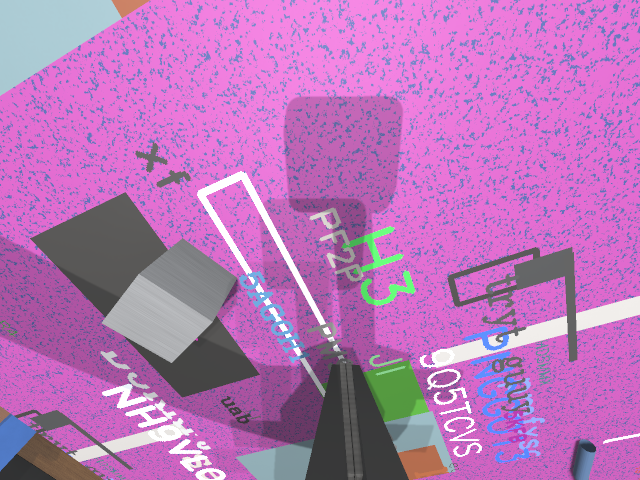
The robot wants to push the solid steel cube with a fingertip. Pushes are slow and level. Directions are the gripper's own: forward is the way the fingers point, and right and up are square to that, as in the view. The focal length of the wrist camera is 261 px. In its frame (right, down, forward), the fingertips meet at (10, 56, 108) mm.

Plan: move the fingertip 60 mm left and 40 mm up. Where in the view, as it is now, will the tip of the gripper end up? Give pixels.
(181, 292)

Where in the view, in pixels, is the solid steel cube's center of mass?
(177, 297)

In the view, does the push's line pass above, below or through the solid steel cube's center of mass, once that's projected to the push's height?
Above it

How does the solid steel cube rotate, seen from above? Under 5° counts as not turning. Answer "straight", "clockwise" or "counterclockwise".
counterclockwise
